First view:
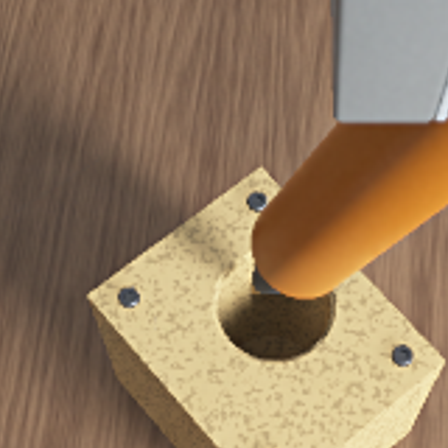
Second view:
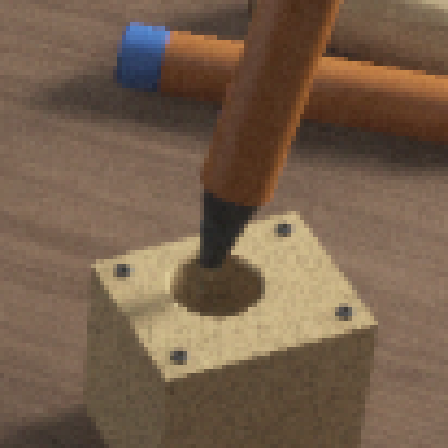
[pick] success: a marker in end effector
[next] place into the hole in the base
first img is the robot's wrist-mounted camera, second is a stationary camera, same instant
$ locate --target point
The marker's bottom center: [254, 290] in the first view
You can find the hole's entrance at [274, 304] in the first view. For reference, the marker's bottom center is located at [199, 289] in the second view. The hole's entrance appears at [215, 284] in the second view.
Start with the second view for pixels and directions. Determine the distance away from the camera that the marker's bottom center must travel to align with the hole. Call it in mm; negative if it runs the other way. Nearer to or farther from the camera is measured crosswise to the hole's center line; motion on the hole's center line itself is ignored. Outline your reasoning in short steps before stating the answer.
The second view: bottom at [199, 289], hole at [215, 284]
The first view: bottom at [254, 290], hole at [274, 304]
Let g be the gap along the axis, d the offset away from the second view's camera, and s the offset to the right in the second view
s ≈ -3.4 mm
In the second view it looks -1.6 mm out along the axis: 0.76 g + 0.65 d = -1.6
In the first view it looks -3.7 mm across the axis (right is positive): 0.97 d + 0.25 s = -3.7
Solving: g = 0.4 mm, d = -2.9 mm
=> 2.9

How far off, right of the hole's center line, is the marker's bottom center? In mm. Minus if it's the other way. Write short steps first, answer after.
Bottom at [199, 289], hole at [215, 284]
Gap along the axis ≈ 0.4 mm
Pushed straight in, it lands at [199, 291]
Its miss has a component of 15.0 px left
Scale that way ≈ 4.46 px/mm
Offset = 15.0 / 4.46 = 3.4 mm
=> -3.4

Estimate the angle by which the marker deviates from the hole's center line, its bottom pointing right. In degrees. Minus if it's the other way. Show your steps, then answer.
Bottom at [199, 289]
50 mm back along its center line: [268, 90]
If it were straight, that would be at [216, 110]
The difference has a component of 50.3 px right
At about 4.69 px/mm, that's 50.3 / 4.69 = 10.7 mm
Its upper end leans asin(10.7 / 50) = 12° that way, so its bottom points left
=> -12

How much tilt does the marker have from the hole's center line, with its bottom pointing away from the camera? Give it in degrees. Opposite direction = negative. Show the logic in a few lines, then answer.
If it were straight, the marker would be seen about 49° from end-on
It's seen about 64° from end-on
Its upper end leans 64 - 49 = 15° farther from the camera, so its bottom points closer to the camera
=> -15
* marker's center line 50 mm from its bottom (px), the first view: [357, 194]
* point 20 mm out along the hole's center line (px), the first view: [276, 253]
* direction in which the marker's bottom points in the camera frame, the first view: [-0.28, 0.11, 0.95]
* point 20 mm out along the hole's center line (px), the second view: [222, 214]
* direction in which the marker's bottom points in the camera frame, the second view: [-0.23, 0.81, 0.53]
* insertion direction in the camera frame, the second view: [0.02, 0.71, 0.71]
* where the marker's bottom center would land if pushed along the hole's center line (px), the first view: [254, 291]

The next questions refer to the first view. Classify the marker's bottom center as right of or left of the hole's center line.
left

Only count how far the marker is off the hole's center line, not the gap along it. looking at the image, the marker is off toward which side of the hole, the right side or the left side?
the left side

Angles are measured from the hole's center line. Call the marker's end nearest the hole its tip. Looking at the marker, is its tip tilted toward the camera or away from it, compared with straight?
away

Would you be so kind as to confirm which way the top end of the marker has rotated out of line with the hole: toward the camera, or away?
Toward
